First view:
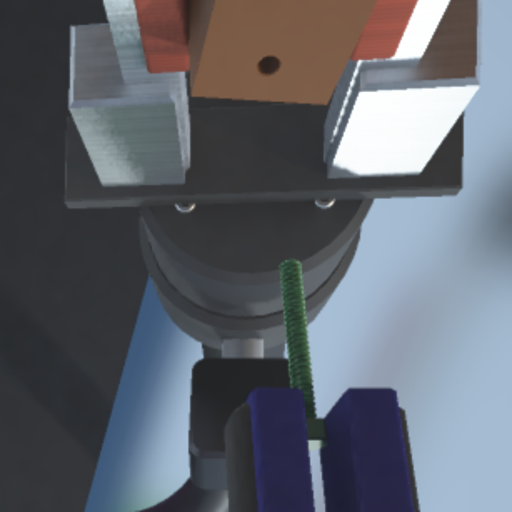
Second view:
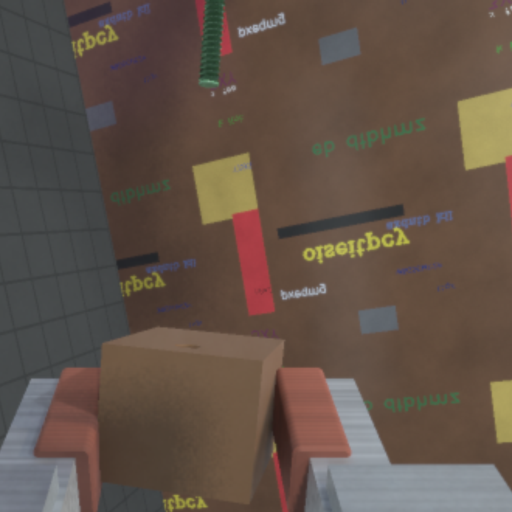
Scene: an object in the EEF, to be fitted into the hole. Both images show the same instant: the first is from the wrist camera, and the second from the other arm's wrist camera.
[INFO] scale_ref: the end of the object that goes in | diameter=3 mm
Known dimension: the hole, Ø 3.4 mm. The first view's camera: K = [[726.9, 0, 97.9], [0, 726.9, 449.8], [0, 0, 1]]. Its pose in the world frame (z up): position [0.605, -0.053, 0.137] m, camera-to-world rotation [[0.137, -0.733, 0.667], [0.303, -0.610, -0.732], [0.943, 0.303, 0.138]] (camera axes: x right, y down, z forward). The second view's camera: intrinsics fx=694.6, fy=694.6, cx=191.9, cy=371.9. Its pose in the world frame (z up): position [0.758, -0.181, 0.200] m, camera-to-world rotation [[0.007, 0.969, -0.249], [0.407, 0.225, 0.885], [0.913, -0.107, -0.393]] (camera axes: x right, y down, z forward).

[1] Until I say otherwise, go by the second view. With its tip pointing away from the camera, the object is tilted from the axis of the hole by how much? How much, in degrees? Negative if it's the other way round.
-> 0.0

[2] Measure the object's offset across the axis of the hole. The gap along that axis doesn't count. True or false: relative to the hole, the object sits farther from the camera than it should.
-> True

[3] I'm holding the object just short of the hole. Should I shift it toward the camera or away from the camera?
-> I should shift it toward the camera.
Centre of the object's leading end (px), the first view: [289, 264]
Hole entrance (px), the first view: [268, 66]
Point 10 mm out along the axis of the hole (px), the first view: [273, 116]
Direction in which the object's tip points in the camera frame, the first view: [0.00, -0.94, 0.33]
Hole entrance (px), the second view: [187, 346]
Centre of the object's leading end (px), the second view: [208, 85]
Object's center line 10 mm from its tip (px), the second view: [214, 9]
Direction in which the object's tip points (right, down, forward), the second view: [-0.08, 0.98, 0.17]
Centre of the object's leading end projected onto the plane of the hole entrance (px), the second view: [188, 345]
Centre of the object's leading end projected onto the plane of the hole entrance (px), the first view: [269, 60]

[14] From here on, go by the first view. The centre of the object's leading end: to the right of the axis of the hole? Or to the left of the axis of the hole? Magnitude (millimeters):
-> 0 mm
